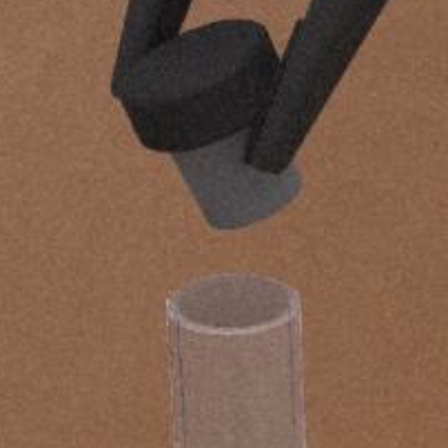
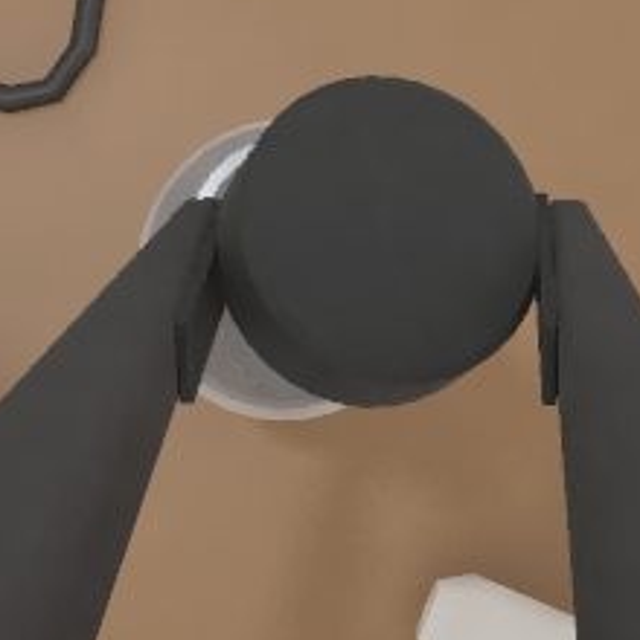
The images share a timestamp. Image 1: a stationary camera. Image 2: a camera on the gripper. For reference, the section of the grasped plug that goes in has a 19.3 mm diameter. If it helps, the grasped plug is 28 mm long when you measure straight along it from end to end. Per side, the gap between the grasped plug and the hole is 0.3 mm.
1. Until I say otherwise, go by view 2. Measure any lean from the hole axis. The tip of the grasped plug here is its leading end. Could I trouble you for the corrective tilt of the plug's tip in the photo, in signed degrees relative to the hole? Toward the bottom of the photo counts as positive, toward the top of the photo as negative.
-14°
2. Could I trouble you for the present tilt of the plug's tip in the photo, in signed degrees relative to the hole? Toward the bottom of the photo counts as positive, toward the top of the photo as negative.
+14°
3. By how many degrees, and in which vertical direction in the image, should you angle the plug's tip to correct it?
14° up
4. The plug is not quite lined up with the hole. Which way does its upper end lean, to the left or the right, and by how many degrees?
To the right, 14°
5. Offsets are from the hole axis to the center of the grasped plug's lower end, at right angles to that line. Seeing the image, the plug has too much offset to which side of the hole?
The right
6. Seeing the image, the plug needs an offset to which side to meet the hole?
The left
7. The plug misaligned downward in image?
Yes
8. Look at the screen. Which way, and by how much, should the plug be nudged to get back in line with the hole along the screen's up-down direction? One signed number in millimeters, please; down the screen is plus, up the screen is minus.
-8.0 mm
